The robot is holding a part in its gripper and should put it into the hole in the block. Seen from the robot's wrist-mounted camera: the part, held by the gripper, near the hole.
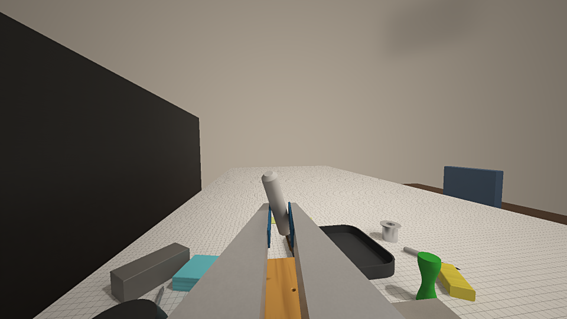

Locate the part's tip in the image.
x=291, y=252
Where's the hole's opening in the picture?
x=293, y=289
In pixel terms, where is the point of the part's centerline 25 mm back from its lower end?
x=284, y=227
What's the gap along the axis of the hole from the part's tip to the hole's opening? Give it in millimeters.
24.0 mm
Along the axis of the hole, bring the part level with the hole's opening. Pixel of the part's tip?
x=291, y=284
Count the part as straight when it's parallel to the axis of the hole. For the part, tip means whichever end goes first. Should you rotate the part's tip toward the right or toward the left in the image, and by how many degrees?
Toward the left, 10°
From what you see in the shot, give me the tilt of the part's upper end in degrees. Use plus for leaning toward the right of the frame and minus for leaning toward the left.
-10°
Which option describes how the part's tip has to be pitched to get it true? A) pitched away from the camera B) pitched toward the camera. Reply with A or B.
B
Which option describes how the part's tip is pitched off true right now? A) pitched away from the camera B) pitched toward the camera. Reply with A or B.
A
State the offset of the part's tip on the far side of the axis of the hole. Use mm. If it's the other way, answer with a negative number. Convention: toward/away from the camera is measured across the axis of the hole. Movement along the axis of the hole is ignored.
+4.5
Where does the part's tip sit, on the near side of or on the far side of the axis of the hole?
Far side
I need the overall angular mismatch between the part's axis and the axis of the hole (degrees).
28
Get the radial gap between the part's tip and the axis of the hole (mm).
4.5
